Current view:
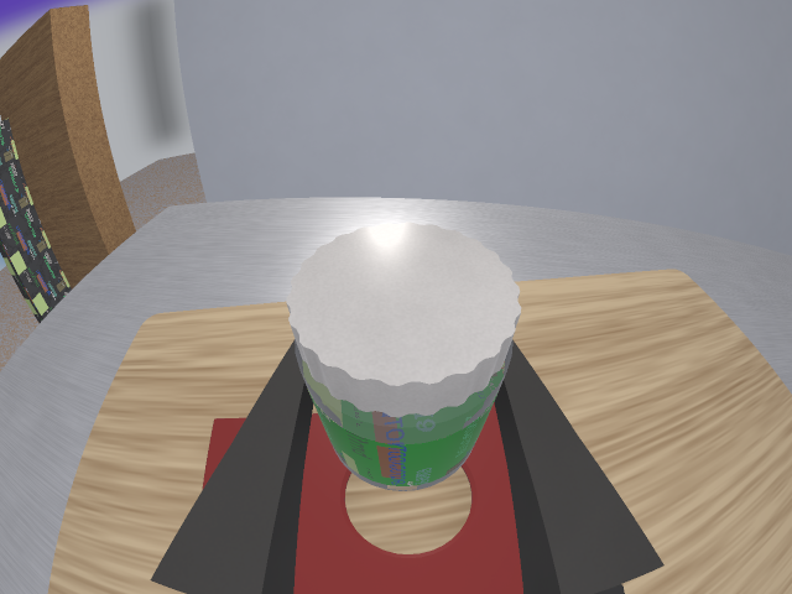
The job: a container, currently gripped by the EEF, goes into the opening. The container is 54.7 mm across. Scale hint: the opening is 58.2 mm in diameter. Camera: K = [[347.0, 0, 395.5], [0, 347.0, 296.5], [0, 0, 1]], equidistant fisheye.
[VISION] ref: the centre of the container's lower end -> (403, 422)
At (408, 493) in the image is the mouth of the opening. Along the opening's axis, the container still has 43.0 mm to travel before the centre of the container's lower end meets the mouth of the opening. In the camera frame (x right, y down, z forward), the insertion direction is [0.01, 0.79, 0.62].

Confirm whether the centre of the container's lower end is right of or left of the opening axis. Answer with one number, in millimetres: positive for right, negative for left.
-2.9
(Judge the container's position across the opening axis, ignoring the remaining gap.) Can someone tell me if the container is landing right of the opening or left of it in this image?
It's landing left of it.
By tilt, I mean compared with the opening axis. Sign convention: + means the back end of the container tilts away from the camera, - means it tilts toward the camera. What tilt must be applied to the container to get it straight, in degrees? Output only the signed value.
+6
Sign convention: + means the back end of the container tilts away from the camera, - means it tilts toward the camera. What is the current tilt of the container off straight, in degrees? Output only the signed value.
-6
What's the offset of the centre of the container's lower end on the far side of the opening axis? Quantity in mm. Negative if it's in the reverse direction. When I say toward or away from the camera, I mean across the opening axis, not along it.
13.0
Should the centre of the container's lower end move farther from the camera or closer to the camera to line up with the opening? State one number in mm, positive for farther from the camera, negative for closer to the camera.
-13.0
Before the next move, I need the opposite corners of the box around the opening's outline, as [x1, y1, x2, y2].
[344, 439, 472, 553]
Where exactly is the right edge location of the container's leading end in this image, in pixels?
(470, 422)
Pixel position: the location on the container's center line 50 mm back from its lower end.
(403, 336)
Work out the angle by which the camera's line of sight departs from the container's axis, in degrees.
26°
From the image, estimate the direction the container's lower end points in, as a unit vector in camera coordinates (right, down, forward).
[0.01, 0.73, 0.69]
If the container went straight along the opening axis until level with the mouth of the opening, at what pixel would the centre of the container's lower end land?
(403, 468)
